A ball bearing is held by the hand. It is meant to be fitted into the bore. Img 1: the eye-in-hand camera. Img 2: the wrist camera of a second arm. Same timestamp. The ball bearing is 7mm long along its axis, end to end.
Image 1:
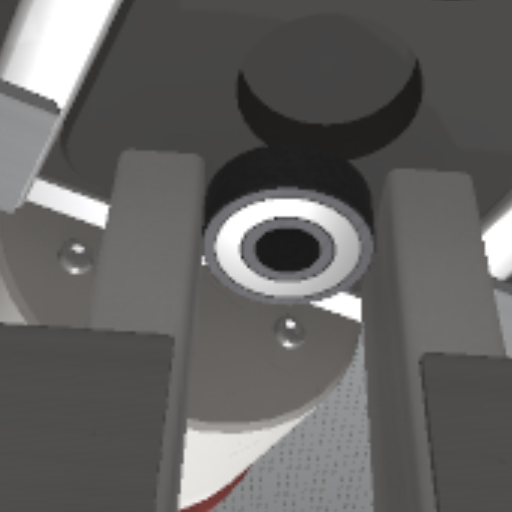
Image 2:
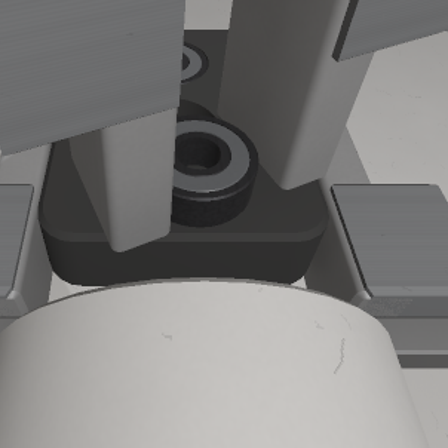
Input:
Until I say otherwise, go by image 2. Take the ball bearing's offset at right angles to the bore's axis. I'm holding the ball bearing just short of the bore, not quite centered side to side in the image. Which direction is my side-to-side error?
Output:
Rightward.
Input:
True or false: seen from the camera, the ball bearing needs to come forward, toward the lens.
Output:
False
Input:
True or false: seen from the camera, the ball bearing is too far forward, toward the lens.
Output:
True
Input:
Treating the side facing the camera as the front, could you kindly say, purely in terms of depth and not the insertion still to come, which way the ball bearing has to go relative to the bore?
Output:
Toward the back
